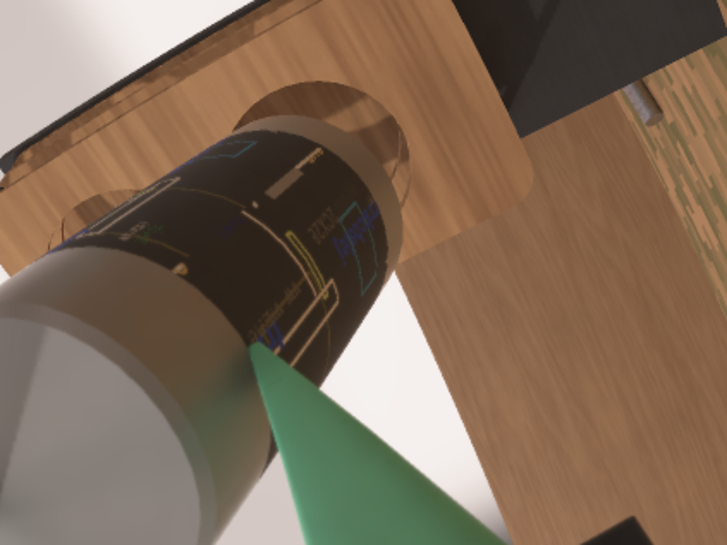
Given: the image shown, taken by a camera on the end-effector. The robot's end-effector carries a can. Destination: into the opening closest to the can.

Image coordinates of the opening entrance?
[317, 173]
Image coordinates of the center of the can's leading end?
[299, 218]
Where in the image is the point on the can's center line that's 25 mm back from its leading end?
[268, 249]
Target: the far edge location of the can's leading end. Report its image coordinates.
[306, 309]
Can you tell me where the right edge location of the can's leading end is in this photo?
[397, 220]
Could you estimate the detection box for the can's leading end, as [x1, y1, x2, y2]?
[208, 120, 397, 309]
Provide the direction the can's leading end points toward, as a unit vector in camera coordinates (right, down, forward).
[0.45, -0.45, 0.77]
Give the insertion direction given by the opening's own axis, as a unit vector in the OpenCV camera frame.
[0.09, -0.53, 0.84]
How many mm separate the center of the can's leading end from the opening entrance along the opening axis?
55.3 mm
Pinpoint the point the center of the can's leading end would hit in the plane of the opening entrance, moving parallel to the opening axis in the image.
[294, 154]
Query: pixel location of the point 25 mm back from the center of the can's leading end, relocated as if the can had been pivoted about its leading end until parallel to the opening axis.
[302, 256]
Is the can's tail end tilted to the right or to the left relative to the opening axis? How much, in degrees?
21 deg left
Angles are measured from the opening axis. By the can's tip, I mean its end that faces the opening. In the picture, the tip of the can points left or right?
right
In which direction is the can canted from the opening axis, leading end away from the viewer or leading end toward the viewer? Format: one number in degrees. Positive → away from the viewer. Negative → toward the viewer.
5
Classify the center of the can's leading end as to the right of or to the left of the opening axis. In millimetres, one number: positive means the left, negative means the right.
7.3
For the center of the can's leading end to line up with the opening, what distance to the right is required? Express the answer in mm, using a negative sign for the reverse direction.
7.3
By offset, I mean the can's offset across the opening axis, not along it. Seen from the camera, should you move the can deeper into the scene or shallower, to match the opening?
Deeper
